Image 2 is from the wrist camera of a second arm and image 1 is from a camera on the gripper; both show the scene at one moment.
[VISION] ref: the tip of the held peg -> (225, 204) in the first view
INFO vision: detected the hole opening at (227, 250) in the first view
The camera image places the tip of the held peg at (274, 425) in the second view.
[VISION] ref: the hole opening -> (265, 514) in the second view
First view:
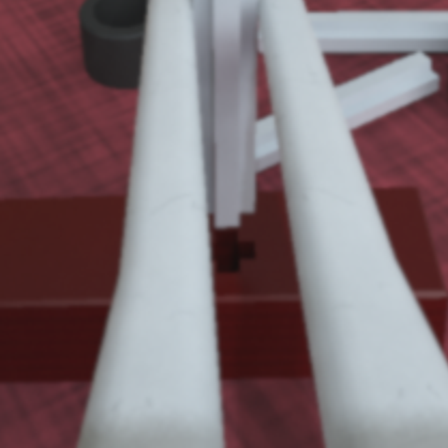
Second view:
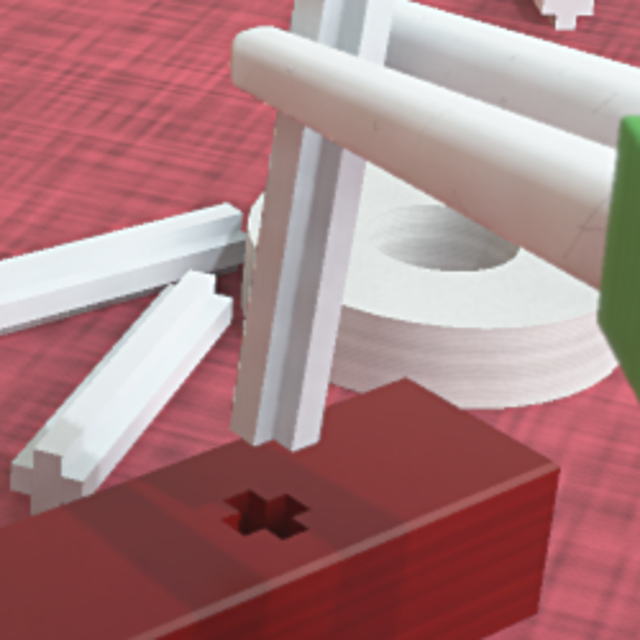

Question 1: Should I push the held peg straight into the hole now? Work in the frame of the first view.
No. Swing the held peg's top 3° to the far side, pivoting on its leading end. Then push it straight in.
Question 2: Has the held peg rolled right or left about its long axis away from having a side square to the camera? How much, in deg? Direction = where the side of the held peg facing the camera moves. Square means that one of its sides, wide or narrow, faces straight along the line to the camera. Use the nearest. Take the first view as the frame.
Right, 4°
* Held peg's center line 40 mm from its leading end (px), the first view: (224, 6)
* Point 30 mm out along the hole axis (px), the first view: (221, 108)
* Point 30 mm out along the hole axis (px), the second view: (291, 245)
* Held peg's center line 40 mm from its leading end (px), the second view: (335, 50)
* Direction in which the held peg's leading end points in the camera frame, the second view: [-0.10, 0.87, 0.48]
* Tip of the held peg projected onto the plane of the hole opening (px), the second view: (265, 514)
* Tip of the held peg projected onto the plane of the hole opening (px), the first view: (227, 250)
